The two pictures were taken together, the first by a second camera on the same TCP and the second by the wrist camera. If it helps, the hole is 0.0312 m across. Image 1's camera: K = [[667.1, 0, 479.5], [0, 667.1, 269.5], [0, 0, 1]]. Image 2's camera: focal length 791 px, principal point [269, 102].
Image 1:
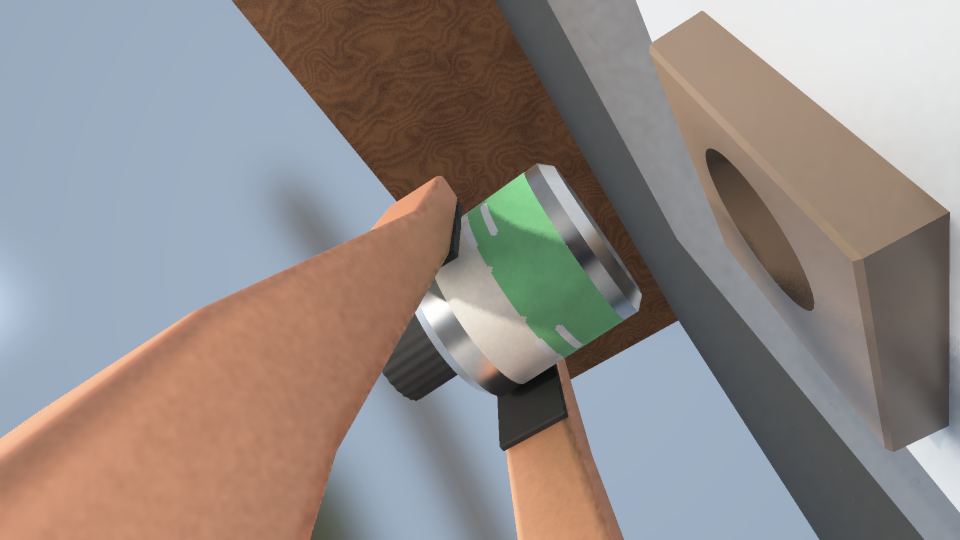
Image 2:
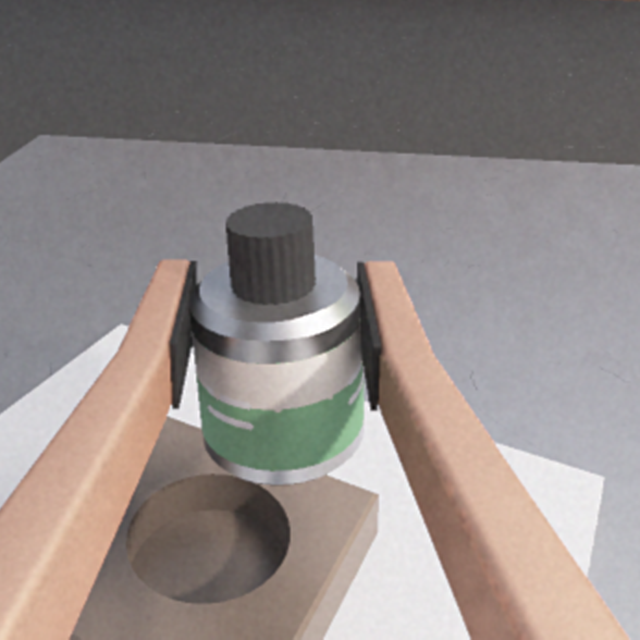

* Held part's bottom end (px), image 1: [598, 229]
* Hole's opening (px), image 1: [756, 229]
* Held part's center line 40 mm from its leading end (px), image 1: [408, 357]
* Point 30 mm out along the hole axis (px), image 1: [598, 318]
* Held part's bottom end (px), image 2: [283, 434]
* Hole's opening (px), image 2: [208, 532]
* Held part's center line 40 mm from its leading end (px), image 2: [269, 232]
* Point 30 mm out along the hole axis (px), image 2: [205, 395]
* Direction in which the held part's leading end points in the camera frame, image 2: [0.06, 0.96, 0.26]
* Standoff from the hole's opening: 22.1 mm
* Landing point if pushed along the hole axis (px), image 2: [283, 534]
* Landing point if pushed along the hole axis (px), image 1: [719, 157]
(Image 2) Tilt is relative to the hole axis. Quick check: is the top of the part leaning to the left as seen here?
Yes.
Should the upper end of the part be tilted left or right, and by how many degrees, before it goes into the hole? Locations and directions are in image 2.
Right, 4 degrees
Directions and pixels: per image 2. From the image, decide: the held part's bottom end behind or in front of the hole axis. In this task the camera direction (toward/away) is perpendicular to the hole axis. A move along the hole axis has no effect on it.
In front
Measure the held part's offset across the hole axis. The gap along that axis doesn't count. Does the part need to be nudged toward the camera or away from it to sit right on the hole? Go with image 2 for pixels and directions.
Away from it
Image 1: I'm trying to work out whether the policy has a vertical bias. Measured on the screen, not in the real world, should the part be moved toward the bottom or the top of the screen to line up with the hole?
Bottom
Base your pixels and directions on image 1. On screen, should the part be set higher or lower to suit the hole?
lower
